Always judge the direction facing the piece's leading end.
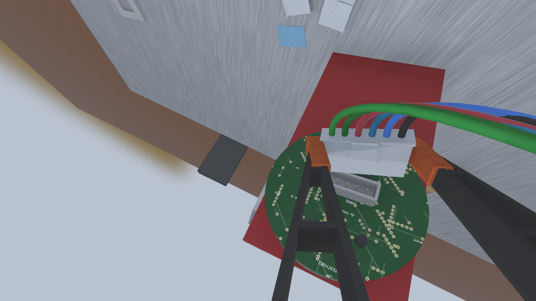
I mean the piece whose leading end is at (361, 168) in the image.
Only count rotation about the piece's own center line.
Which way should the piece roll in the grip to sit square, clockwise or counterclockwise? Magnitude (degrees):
clockwise, 13°

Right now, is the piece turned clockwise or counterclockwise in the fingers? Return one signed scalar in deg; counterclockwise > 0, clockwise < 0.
13
